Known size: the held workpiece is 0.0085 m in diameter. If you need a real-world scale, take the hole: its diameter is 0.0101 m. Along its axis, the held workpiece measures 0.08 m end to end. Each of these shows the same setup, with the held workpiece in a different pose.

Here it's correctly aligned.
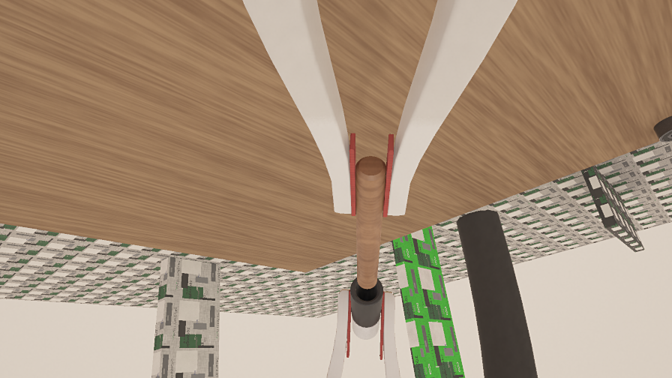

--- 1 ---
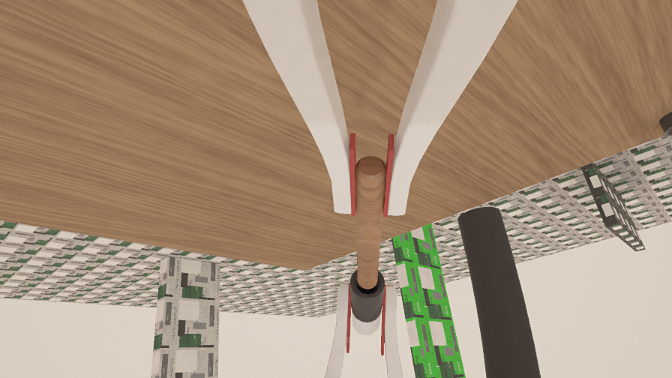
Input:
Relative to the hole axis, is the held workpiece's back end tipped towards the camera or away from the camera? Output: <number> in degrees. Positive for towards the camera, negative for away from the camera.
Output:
0
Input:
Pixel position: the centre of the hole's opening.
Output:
(367, 282)
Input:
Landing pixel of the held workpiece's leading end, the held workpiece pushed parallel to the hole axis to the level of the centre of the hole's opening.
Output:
(367, 282)

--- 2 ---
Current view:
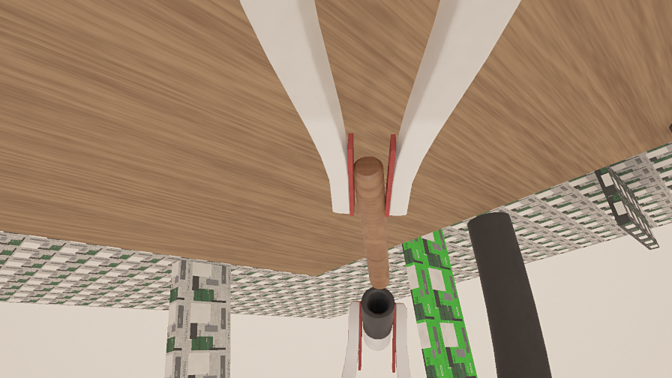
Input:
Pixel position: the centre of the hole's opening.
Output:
(377, 302)
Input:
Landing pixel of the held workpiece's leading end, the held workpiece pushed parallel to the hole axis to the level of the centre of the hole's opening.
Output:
(379, 290)

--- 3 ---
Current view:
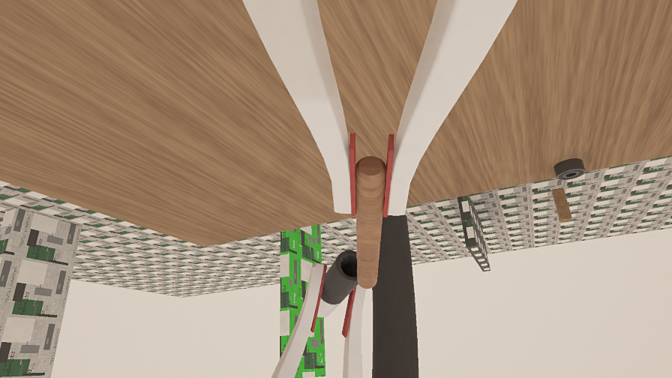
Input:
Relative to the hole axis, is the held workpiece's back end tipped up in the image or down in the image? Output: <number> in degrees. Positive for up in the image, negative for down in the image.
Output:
1
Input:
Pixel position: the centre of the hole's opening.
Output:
(352, 265)
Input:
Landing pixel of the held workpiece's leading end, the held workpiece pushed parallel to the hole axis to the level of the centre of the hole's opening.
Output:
(364, 282)

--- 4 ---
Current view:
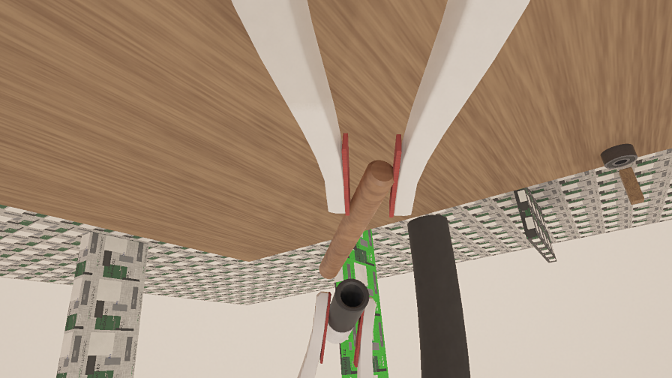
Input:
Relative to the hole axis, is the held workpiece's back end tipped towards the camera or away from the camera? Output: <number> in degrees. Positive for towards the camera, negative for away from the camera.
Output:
1
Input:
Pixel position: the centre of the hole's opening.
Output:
(352, 294)
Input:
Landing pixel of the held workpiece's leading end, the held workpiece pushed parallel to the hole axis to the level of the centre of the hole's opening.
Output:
(327, 272)

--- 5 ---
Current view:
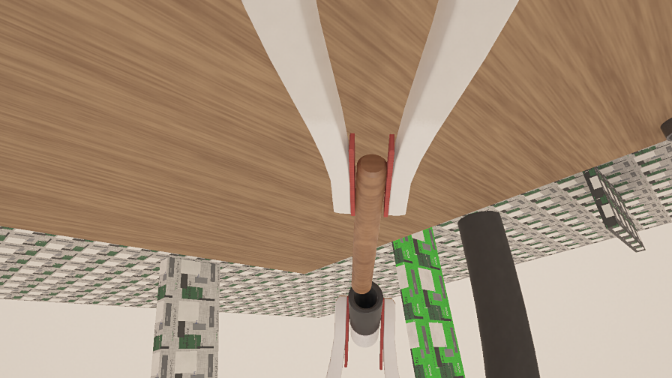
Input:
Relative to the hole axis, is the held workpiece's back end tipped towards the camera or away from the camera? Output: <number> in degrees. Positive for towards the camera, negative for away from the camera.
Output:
-2
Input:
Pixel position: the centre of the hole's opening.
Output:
(365, 296)
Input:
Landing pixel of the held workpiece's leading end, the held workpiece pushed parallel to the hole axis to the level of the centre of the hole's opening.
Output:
(361, 287)

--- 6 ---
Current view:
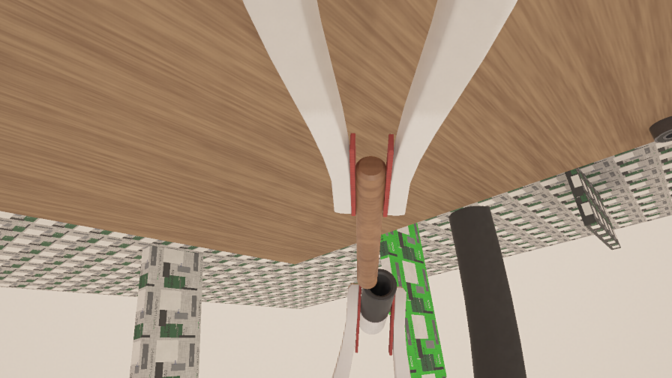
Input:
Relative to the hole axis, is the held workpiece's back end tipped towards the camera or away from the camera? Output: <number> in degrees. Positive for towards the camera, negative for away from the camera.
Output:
0
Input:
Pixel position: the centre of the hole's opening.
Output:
(380, 284)
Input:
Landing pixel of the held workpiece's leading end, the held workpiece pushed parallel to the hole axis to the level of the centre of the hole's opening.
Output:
(366, 284)

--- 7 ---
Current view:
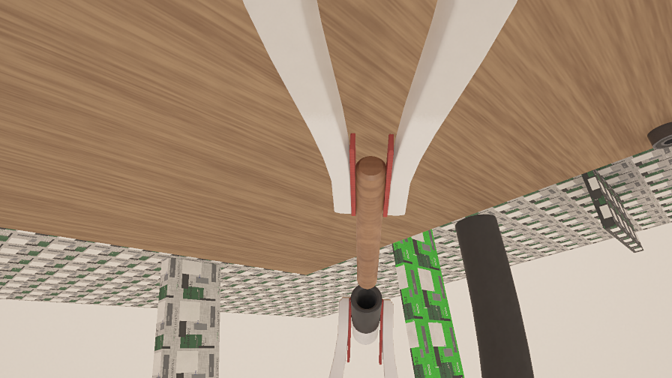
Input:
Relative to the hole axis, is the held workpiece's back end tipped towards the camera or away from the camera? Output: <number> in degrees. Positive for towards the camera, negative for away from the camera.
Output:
0
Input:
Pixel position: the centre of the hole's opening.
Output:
(366, 298)
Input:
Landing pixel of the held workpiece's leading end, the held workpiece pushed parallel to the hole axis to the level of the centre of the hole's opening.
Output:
(366, 298)
